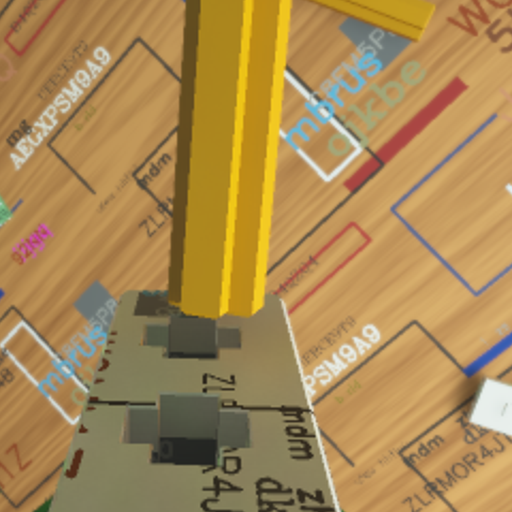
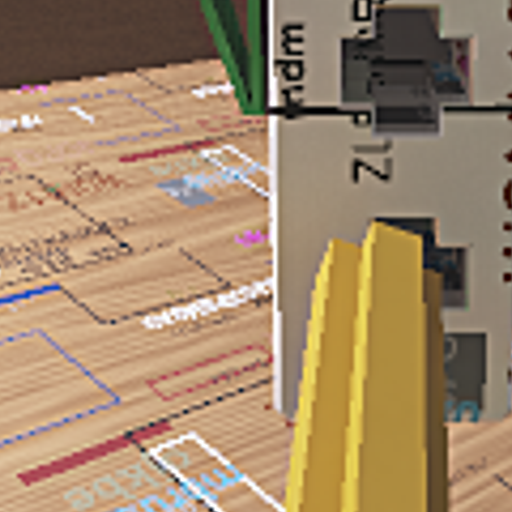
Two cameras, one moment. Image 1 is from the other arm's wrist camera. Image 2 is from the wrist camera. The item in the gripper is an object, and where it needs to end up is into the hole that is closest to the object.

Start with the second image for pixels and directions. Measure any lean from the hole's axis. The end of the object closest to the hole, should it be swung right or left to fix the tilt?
It should be swung left.
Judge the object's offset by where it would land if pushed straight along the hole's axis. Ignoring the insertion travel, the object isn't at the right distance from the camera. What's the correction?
Move it farther from the camera.
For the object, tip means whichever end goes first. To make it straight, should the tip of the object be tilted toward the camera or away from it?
The tip should be tilted 9° away from the camera.
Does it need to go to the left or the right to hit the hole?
right
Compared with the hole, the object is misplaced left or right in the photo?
Left
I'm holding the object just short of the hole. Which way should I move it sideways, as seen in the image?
Right.
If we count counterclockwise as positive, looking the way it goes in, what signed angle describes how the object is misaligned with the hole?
-20°
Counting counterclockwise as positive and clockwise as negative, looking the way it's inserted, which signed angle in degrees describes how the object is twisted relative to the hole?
-20°
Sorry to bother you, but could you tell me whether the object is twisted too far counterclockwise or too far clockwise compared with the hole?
Clockwise
